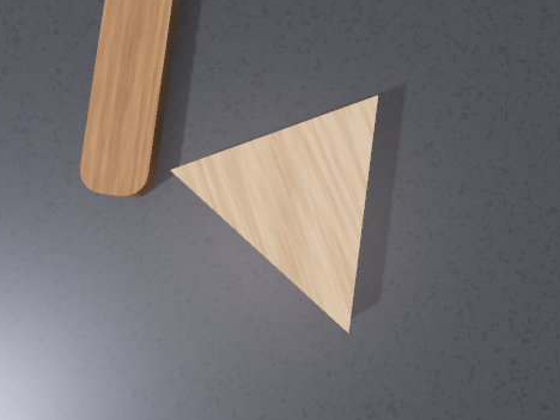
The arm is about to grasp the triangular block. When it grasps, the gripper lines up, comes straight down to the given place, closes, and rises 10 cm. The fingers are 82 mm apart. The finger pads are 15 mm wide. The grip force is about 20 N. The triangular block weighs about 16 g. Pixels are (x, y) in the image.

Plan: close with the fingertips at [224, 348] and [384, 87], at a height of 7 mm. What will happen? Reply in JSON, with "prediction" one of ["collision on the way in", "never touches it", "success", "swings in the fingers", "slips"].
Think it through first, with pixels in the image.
Way in: clear.
The fingers overlap it by 11 mm from their tips.
Width at the pads: 52 mm
Once gripped, the pads press on it about 5° from head-on.
Weight: about 16 g
Center of mass: [297, 199], 9 mm horizontally from the middle of where it's gripped
The pads can hold that.
Answer: {"prediction": "success"}
